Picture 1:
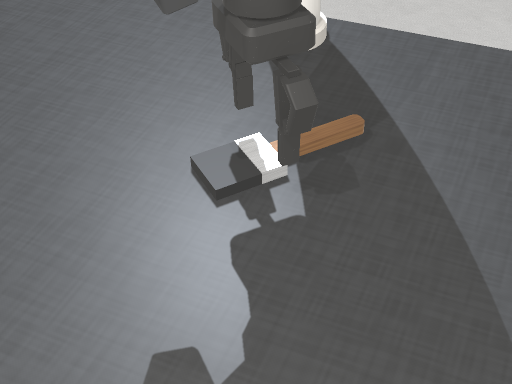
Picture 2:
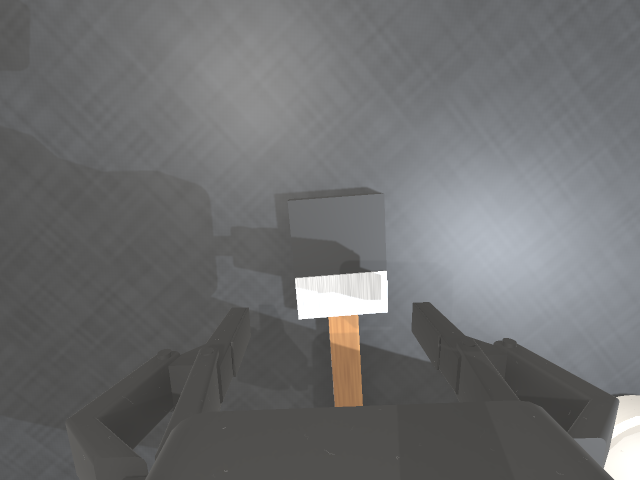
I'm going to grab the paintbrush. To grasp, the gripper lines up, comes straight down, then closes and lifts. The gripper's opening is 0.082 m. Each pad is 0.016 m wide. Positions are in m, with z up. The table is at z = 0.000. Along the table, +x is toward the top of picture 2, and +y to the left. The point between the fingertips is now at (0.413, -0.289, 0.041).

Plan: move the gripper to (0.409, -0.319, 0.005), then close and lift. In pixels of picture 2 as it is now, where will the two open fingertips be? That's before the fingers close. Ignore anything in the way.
(309, 299) and (440, 296)

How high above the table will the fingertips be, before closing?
0.005 m

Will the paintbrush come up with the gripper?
No.
